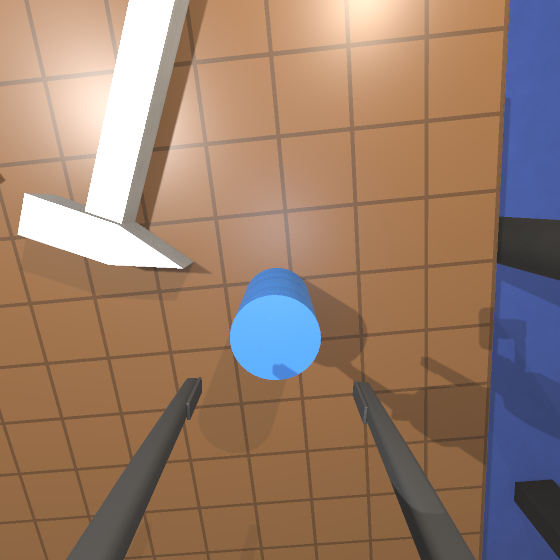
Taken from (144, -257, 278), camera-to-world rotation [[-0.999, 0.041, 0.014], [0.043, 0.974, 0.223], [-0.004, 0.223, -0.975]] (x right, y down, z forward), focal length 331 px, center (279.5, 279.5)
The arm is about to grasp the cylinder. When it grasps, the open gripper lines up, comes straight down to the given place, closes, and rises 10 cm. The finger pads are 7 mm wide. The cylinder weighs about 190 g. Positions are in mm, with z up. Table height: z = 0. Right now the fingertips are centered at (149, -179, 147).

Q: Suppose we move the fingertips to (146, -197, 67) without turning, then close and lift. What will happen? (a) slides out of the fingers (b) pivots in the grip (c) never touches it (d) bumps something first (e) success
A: a
